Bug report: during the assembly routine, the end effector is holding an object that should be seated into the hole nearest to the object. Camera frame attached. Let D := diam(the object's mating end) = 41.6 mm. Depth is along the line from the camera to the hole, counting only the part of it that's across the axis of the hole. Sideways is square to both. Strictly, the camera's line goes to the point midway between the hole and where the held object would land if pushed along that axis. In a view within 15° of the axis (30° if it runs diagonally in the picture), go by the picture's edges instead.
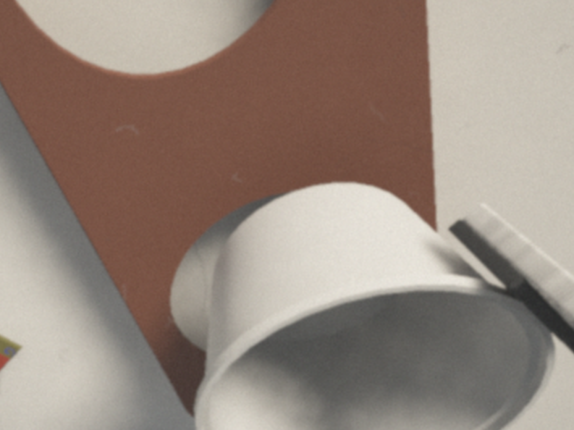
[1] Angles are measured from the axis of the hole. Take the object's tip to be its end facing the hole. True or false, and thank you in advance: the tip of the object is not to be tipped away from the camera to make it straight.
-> False
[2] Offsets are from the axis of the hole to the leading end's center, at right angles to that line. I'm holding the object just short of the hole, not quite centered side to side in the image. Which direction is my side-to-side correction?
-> Leftward.
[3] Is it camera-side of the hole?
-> Yes.
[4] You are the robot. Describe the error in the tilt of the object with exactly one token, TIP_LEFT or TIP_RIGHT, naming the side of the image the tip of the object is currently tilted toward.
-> TIP_RIGHT
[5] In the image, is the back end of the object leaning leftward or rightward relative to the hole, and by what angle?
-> Leftward, 6.1°
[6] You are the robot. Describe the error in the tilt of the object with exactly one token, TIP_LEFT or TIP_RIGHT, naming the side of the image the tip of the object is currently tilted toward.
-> TIP_RIGHT
